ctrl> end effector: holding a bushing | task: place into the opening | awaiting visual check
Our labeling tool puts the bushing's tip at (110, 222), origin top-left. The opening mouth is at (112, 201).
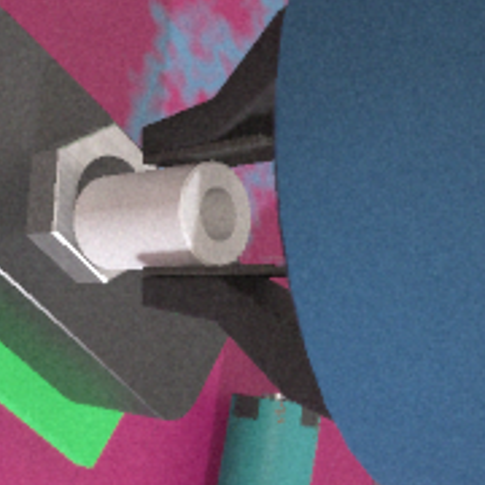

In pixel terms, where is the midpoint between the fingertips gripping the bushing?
(171, 218)

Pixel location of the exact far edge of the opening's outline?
(146, 198)

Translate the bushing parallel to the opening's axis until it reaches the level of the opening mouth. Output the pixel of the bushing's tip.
(104, 223)

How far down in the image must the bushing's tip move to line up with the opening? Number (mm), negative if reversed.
-3.7

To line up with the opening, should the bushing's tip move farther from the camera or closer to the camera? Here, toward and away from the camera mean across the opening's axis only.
farther

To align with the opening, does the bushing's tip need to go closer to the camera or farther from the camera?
farther
